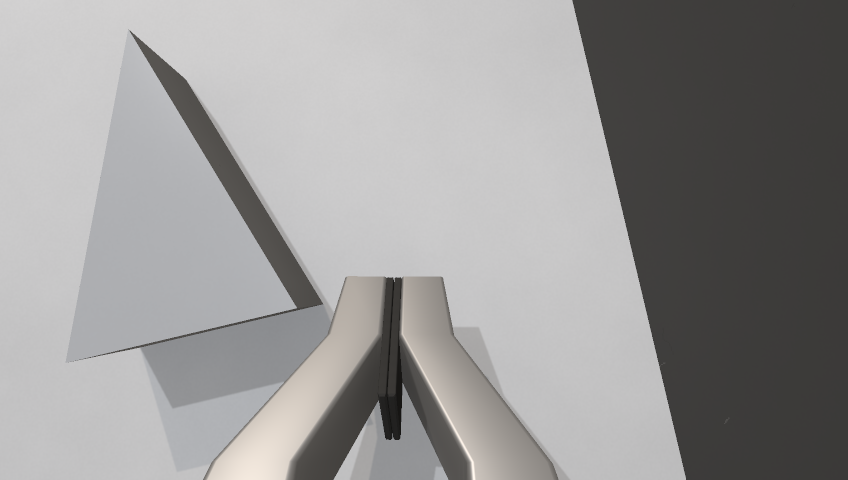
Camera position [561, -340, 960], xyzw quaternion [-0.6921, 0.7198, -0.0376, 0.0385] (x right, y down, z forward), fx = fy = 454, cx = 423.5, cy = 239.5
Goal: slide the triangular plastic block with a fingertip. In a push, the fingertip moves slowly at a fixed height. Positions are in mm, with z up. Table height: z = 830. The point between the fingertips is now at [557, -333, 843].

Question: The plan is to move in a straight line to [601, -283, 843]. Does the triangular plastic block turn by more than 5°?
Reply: Yes.

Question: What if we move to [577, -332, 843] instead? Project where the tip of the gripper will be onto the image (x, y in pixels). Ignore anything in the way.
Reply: [390, 224]

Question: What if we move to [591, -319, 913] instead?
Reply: [219, 18]

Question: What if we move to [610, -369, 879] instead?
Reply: [565, 17]

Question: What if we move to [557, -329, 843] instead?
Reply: [383, 306]
